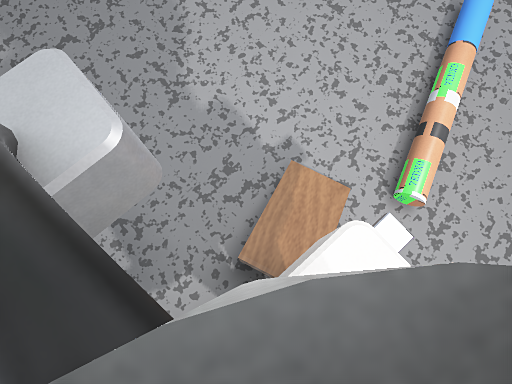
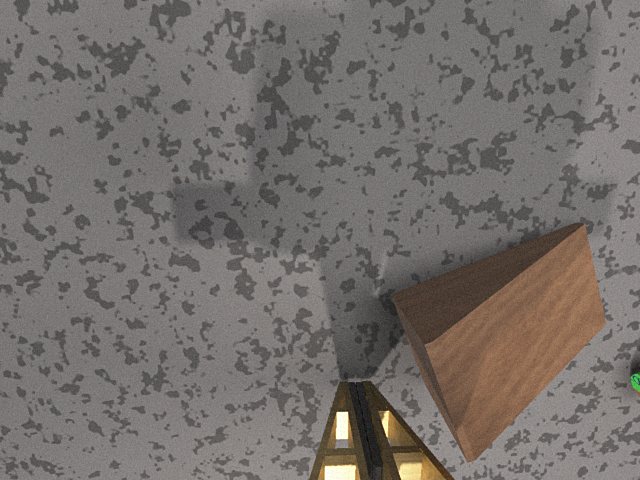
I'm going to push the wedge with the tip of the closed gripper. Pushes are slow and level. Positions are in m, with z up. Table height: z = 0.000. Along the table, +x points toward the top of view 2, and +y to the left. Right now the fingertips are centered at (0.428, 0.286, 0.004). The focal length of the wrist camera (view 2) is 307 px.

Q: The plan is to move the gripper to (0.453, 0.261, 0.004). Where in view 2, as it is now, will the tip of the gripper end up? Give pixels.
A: (436, 319)

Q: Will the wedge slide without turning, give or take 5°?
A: No

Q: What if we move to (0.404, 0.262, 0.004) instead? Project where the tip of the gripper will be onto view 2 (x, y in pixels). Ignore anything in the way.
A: (423, 449)

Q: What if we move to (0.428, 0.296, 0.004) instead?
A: (323, 389)

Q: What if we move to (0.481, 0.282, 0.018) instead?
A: (386, 241)
